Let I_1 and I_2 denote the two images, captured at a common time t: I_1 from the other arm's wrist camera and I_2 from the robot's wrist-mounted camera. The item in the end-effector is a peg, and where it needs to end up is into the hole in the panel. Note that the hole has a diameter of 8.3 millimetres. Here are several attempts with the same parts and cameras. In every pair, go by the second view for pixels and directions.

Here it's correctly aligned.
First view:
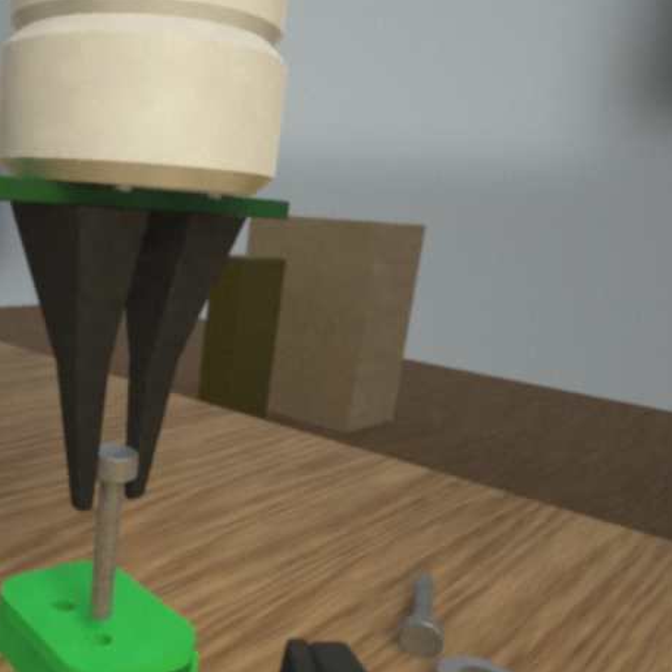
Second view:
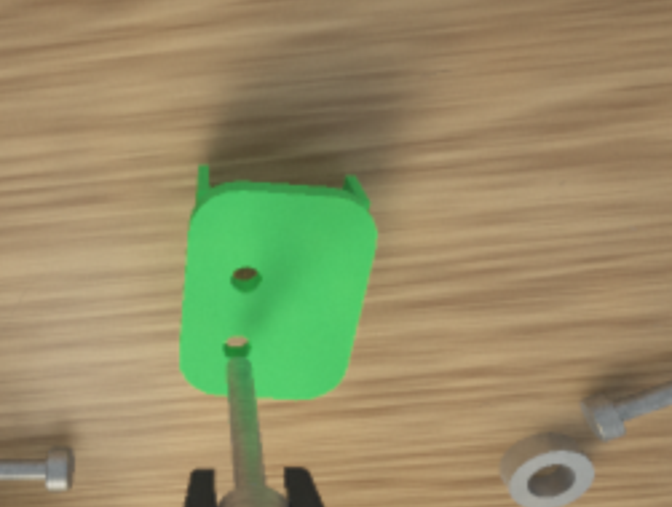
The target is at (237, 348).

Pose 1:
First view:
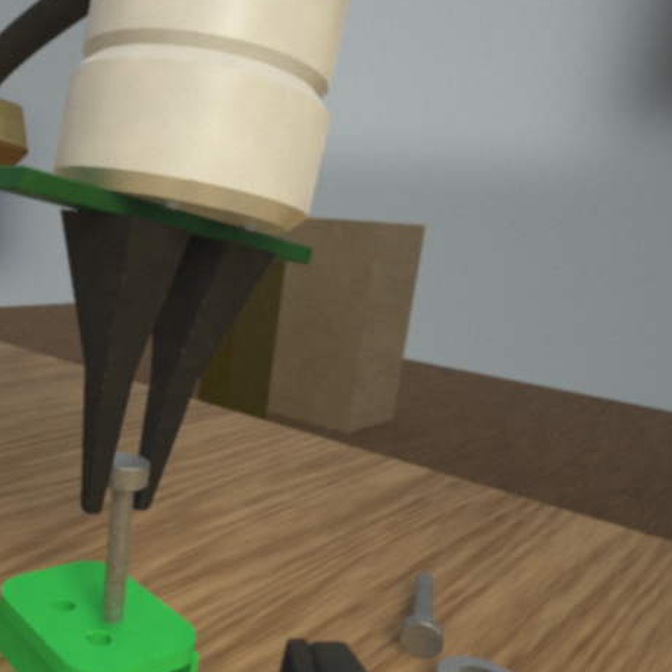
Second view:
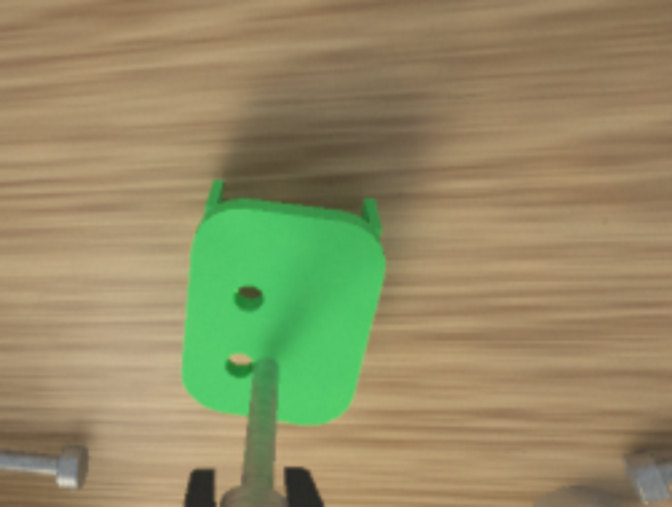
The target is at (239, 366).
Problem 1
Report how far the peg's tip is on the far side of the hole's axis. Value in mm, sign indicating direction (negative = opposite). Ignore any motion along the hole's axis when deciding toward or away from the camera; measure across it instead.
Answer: -3.4

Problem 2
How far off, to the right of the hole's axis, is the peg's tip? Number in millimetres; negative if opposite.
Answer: +7.7
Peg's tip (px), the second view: (266, 368)
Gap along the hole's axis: 3.5 mm

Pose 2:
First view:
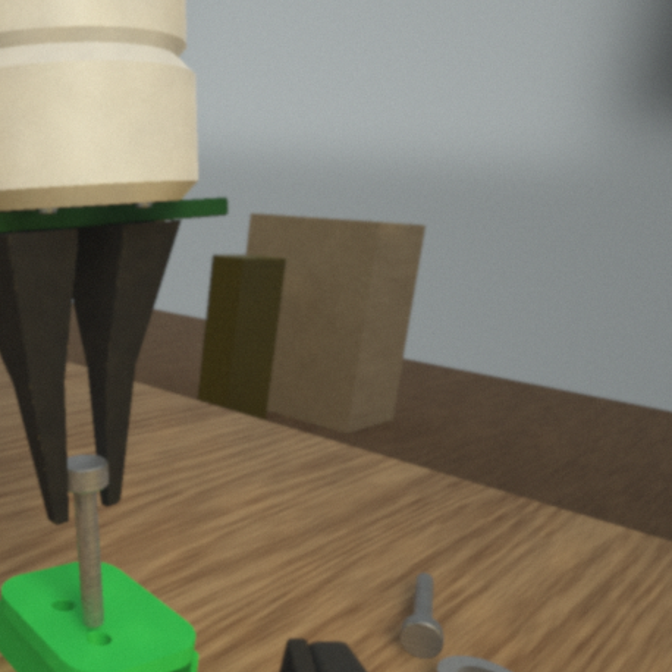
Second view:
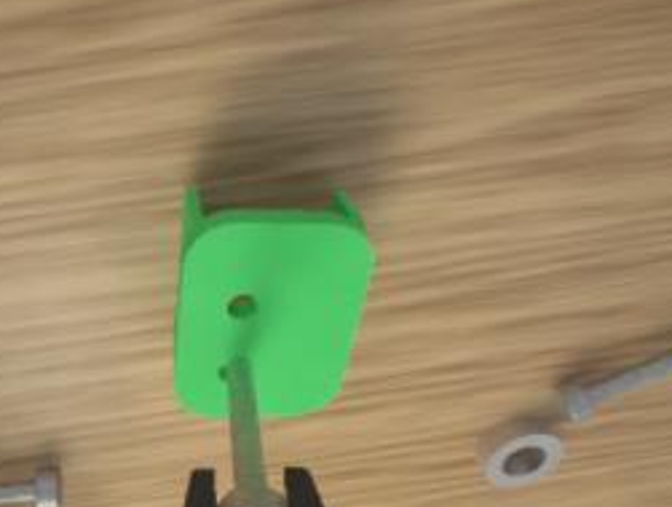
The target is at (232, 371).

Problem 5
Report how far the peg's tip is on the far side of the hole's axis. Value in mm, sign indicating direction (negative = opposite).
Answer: -4.5

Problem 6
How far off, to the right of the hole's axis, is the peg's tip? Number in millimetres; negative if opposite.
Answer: +2.1
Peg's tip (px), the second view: (239, 367)
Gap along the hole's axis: 3.3 mm

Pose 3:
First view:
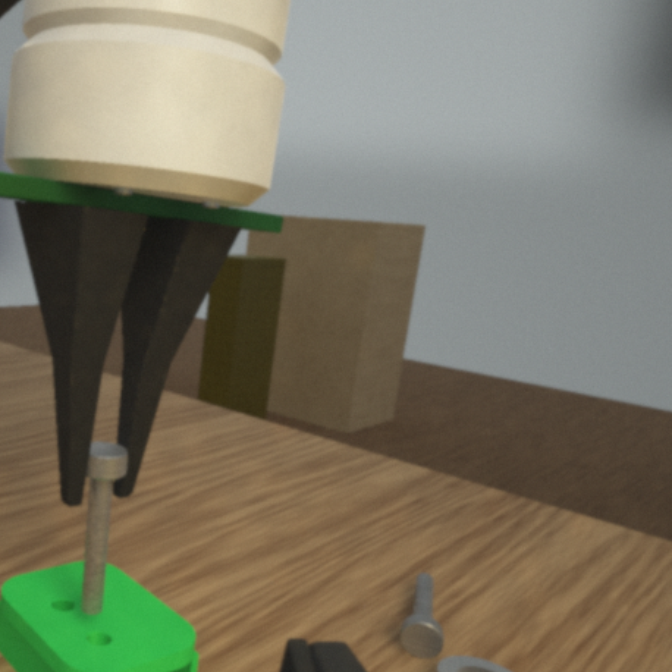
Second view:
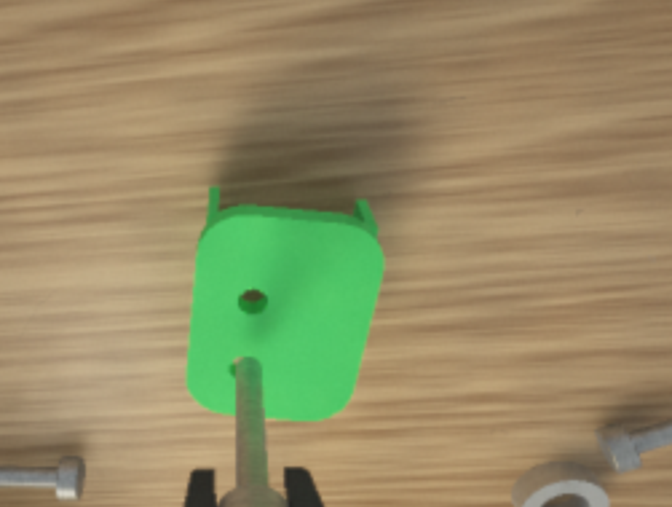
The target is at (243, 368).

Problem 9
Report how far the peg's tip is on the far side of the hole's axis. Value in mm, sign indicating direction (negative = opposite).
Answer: -6.2

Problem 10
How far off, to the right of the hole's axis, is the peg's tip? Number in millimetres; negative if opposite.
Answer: +1.4
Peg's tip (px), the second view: (248, 367)
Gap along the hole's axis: 7.4 mm

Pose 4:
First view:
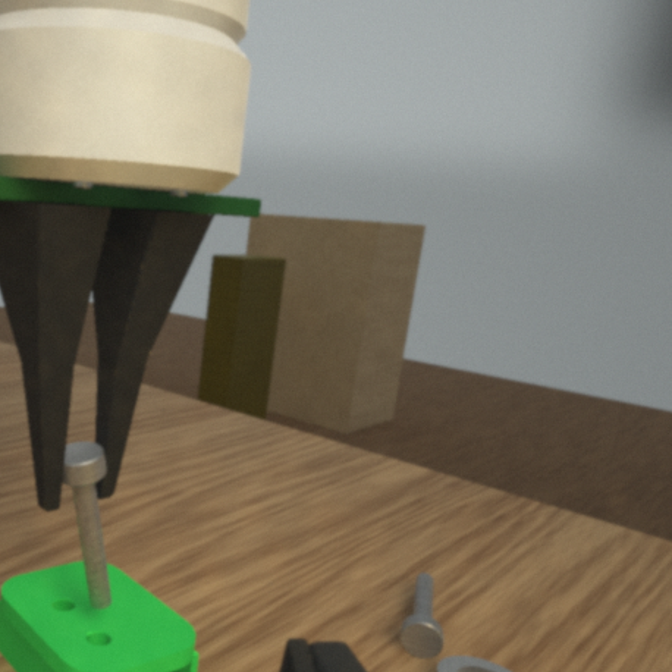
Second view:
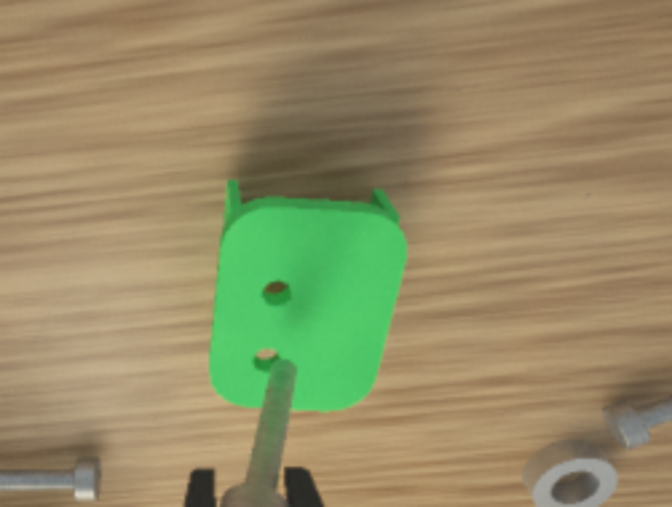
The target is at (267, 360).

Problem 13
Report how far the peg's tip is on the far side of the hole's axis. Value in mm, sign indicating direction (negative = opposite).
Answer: -3.9

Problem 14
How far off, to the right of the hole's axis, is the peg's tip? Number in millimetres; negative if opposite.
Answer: +4.4
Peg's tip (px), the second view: (284, 369)
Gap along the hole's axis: 10.0 mm
